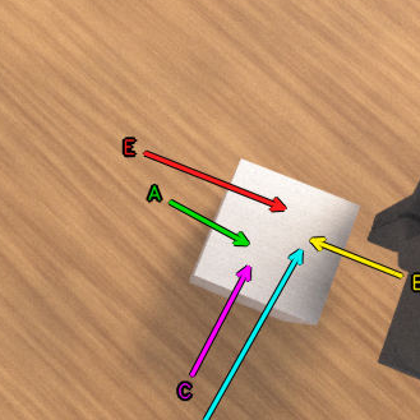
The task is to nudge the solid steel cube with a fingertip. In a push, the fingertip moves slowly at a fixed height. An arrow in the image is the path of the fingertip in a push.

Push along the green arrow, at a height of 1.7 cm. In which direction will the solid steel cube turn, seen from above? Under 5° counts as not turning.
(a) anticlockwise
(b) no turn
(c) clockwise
b
